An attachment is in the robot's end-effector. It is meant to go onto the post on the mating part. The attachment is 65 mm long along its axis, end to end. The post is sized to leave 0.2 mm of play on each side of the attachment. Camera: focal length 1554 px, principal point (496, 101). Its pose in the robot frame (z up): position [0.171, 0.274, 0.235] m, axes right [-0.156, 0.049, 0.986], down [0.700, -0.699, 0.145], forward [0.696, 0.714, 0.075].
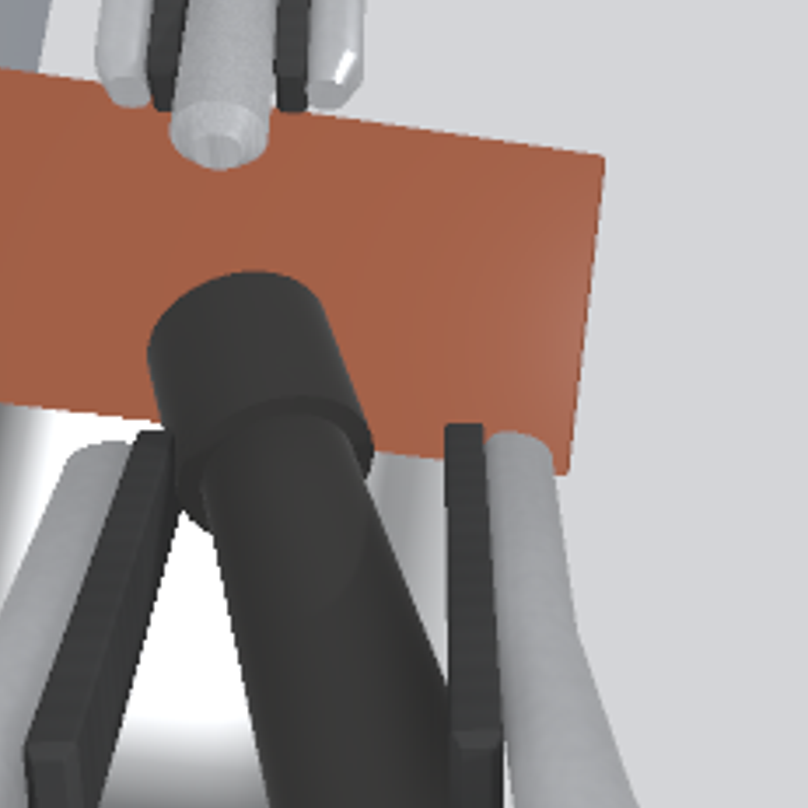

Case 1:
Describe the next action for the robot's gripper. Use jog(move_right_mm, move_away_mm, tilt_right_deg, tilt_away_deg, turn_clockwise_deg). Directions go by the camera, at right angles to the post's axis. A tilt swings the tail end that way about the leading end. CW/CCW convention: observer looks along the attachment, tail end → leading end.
jog(-2.6, -3.9, -15, 14, 0)
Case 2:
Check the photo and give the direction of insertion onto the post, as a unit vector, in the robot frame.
[0.00, 1.00, -0.09]
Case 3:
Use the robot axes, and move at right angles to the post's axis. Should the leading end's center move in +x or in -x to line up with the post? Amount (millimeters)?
4.0 mm -x
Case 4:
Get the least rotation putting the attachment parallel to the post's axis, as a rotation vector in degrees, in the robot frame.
[15, 1, 13]
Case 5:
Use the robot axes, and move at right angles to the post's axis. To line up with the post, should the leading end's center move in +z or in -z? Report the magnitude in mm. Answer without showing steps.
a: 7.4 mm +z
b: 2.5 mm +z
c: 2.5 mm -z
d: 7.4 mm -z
c
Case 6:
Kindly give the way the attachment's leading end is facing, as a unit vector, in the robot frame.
[0.22, 0.91, -0.34]
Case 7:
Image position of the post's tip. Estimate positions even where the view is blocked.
(216, 151)
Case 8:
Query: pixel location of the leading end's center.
(237, 340)
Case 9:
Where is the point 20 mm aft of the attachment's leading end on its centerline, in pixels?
(313, 587)
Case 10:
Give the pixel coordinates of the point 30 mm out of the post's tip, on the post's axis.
(165, 570)
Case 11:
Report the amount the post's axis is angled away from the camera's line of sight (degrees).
47
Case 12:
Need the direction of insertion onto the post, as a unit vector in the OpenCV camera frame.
[-0.04, -0.71, 0.70]
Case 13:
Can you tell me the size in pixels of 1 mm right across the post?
15.4
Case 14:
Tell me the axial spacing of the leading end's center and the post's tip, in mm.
12.1
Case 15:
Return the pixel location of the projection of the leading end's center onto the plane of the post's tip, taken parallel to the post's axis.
(251, 194)
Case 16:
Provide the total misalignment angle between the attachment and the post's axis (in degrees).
20
